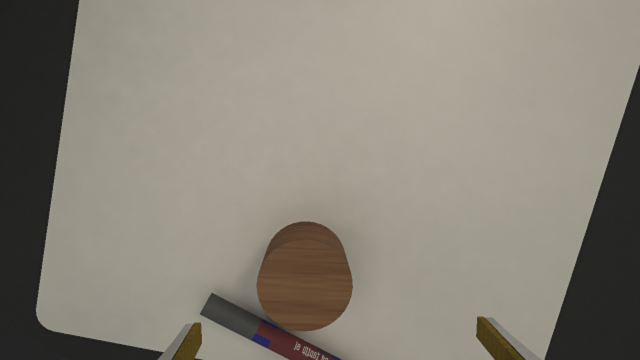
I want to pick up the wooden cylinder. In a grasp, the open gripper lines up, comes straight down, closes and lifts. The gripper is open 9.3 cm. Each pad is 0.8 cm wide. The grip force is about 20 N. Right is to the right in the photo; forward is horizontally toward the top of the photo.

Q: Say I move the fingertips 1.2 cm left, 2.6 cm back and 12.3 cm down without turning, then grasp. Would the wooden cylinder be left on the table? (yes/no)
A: no

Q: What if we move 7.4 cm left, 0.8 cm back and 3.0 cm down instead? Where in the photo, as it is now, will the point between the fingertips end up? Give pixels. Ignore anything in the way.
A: (155, 313)

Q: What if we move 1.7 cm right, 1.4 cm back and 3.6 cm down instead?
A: (371, 314)
